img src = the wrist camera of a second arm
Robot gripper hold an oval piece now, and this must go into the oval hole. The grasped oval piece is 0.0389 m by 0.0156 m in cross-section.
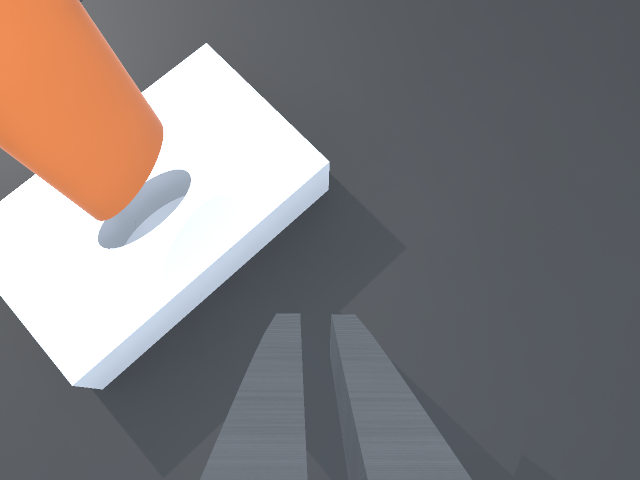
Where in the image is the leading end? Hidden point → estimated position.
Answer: (127, 168)

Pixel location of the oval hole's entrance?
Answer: (145, 208)

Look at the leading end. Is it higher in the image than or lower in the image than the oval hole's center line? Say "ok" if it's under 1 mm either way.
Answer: Higher

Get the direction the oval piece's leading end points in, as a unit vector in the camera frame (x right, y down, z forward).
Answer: [0.06, 0.29, 0.95]

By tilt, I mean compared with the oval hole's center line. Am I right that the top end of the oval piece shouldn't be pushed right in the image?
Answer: No

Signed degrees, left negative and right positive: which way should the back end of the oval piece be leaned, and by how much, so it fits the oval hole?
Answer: +4°

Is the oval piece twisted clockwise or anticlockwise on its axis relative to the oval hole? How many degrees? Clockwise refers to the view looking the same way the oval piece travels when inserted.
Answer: Anticlockwise, 22 degrees

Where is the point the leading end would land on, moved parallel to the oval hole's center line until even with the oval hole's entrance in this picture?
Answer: (145, 191)

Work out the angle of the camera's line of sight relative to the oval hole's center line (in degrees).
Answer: 26 degrees

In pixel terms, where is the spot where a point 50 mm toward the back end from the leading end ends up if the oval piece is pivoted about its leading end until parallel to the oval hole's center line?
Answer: (61, 83)

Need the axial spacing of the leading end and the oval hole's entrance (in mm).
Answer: 20.0 mm

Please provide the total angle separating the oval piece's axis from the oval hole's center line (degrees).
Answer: 4 degrees
